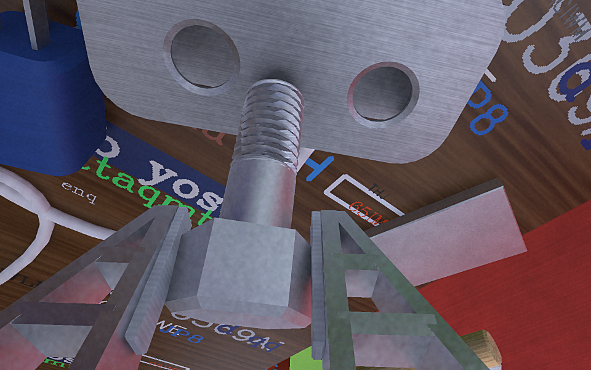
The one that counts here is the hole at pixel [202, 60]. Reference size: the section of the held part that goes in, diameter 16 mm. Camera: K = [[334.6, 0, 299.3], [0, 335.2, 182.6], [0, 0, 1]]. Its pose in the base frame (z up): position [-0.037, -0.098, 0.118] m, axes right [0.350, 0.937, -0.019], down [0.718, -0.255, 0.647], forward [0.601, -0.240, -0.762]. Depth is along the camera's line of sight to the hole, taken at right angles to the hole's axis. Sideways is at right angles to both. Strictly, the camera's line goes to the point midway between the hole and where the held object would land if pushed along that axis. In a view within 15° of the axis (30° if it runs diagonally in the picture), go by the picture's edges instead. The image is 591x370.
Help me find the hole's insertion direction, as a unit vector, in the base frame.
[0.00, 0.00, -1.00]

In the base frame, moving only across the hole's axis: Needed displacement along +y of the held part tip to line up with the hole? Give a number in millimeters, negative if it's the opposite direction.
-15

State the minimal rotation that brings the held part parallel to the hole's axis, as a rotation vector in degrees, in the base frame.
[-11, -18, 0]

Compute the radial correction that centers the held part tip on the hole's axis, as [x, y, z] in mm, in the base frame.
[-14.8, -15.1, 0.0]

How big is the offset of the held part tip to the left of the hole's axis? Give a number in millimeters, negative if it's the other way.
-21

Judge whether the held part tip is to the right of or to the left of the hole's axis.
right

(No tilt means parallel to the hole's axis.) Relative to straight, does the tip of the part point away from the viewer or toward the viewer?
toward

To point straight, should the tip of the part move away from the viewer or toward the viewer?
away

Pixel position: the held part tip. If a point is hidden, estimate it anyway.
x=275, y=99

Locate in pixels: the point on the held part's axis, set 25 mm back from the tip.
x=262, y=180

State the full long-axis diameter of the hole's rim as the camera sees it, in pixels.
70

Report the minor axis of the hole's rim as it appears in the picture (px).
57

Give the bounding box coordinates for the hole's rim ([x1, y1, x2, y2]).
[169, 26, 233, 89]

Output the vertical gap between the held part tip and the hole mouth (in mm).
5

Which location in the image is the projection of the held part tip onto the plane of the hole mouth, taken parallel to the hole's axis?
x=276, y=91

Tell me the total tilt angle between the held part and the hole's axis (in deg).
21

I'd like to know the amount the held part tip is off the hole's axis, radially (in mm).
21
